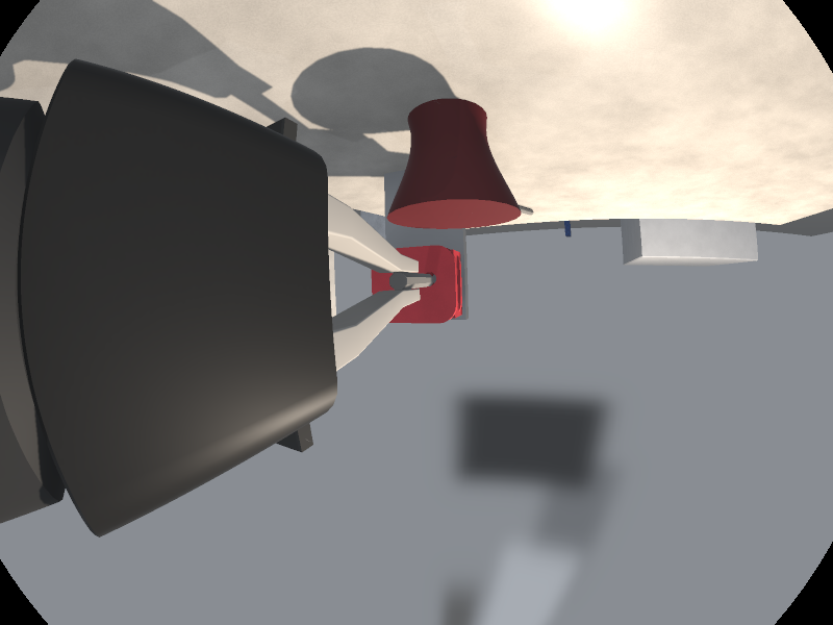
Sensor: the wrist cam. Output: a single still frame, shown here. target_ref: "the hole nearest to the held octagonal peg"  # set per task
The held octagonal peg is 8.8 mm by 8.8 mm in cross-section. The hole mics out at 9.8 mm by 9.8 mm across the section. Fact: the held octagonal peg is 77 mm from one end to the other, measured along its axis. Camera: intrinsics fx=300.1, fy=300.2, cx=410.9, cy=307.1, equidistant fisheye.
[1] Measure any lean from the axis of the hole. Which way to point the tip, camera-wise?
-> Toward the camera.
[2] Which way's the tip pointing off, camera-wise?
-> Away from the camera.
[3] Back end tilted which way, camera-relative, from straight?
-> Toward the camera.
